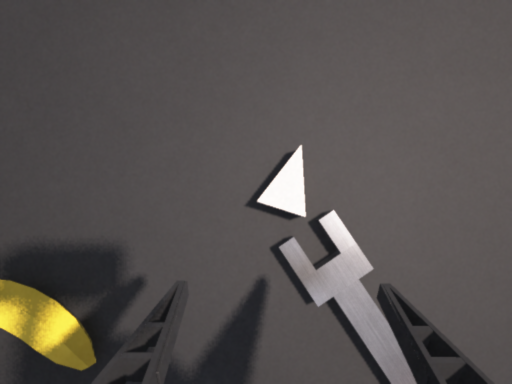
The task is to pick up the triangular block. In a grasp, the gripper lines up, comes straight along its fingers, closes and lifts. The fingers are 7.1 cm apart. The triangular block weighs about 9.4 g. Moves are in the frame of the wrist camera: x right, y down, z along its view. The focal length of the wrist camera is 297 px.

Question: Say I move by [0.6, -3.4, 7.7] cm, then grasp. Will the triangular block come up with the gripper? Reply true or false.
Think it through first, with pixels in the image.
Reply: Open fingertips: [224, 195] and [336, 197]
Their height above the table: 0.9 cm
Way in: clear.
The fingers overlap it by 1.0 cm from their tips.
Width at the pads: 2.8 cm
Once gripped, the pads press on it head-on.
Weight: about 9.4 g
Center of mass: [286, 188]
The pads can hold that.
Answer: true
